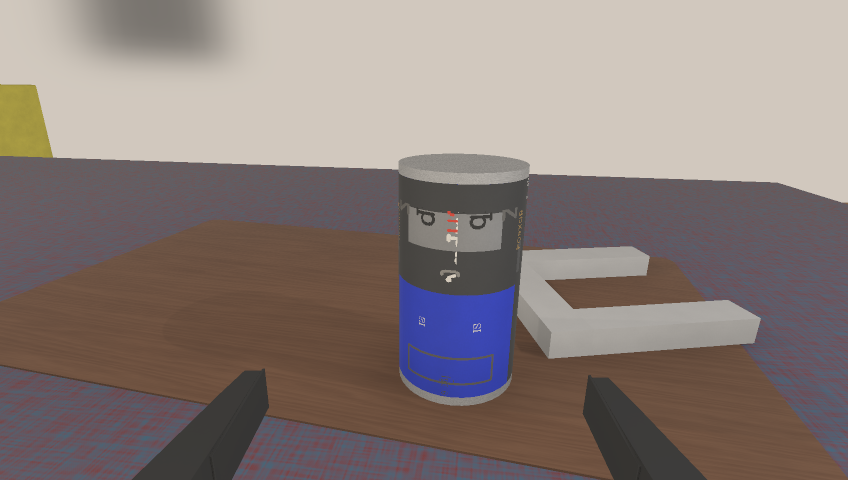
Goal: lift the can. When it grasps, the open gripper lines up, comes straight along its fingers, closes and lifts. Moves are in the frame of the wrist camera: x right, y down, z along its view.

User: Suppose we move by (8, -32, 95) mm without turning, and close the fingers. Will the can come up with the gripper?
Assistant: Yes

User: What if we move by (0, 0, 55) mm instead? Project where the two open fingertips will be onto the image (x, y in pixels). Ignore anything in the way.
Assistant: (308, 348) and (542, 353)

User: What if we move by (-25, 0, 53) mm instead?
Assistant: (252, 349) and (487, 353)

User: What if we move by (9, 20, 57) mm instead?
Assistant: (328, 390) and (560, 395)

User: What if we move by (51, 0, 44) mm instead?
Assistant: (421, 354) and (667, 359)

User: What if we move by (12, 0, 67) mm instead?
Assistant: (340, 342) and (560, 346)

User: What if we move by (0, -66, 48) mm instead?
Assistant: (305, 202) and (546, 206)

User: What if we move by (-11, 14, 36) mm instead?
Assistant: (270, 393) and (527, 398)

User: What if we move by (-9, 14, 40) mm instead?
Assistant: (279, 390) and (529, 395)
